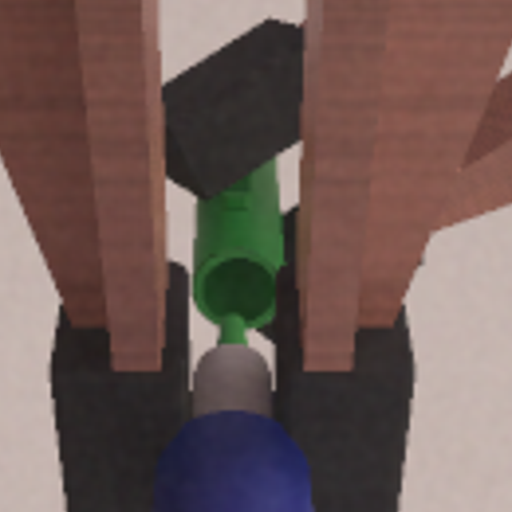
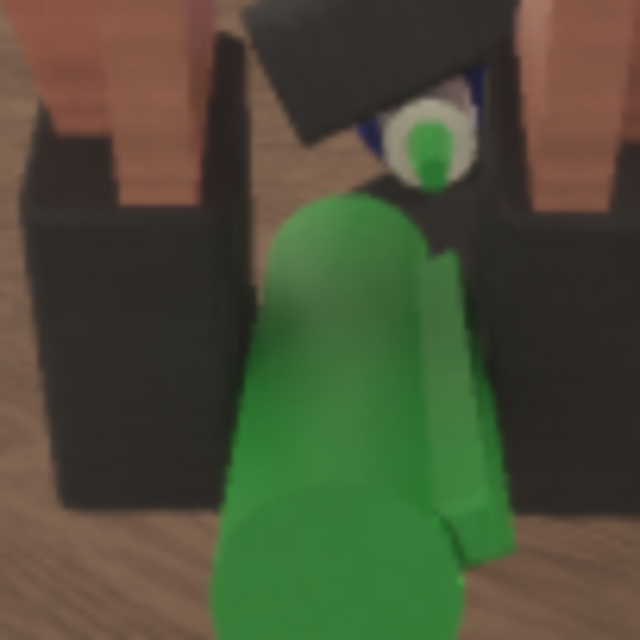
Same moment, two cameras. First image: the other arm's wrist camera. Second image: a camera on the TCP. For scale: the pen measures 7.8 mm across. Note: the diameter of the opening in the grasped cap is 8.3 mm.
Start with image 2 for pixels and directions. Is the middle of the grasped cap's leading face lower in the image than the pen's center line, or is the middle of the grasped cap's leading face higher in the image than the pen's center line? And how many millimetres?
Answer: 1.9 mm lower
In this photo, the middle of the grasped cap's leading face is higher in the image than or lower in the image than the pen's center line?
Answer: lower
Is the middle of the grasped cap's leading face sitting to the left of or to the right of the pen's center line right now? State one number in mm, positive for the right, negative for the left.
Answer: -6.0
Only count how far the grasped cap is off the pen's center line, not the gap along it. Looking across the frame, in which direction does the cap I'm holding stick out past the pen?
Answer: To the left.
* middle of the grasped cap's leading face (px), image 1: (238, 291)
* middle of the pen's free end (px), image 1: (232, 324)
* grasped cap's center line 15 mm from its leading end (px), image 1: (238, 232)
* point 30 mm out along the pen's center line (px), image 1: (232, 196)
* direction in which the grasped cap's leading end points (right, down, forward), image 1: [0.00, 0.57, -0.82]
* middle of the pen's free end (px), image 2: (433, 174)
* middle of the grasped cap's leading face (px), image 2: (348, 272)
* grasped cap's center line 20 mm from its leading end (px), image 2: (344, 377)
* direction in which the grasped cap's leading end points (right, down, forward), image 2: [-0.01, -0.30, 0.95]
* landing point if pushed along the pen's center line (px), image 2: (351, 200)
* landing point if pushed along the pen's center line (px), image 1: (239, 378)
